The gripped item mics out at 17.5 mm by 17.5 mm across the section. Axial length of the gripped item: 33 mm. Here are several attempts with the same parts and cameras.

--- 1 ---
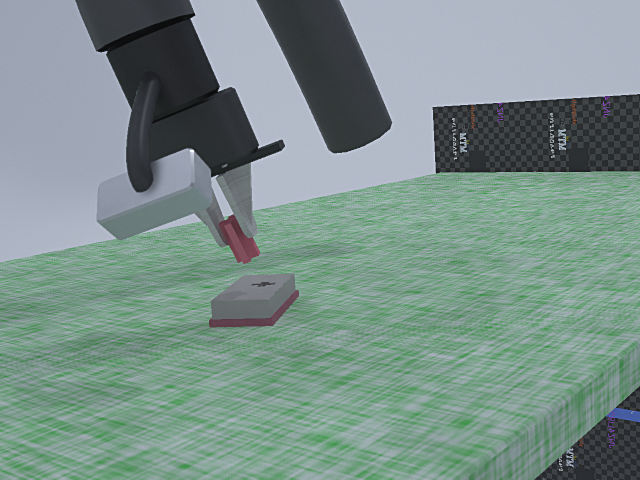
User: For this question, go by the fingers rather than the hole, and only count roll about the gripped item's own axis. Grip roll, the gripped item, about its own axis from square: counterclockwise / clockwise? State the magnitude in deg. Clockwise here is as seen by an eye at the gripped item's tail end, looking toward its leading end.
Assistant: 0.0°
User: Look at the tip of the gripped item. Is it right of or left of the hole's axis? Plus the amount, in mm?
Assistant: 9.0 mm left
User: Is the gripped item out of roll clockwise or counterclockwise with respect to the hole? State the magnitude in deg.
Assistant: 0.0°
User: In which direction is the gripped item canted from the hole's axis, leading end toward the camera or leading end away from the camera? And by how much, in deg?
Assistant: 11.5° away
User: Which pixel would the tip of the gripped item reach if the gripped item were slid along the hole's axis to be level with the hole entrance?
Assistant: [251, 290]

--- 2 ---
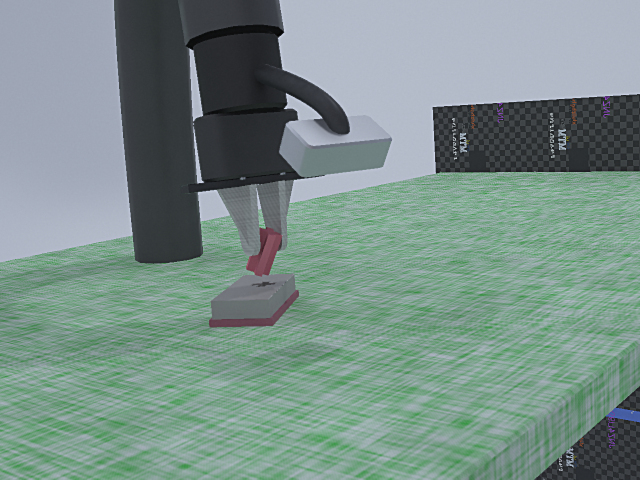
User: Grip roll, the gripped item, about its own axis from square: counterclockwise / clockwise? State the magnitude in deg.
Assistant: 25.5° clockwise
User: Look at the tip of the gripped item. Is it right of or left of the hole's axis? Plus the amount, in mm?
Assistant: 3.9 mm left
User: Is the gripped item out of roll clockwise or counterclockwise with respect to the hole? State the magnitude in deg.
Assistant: 21.7° counterclockwise
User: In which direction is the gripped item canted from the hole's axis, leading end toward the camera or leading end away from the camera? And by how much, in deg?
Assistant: 9.9° away
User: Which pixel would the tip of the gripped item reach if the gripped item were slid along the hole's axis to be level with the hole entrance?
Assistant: [258, 287]
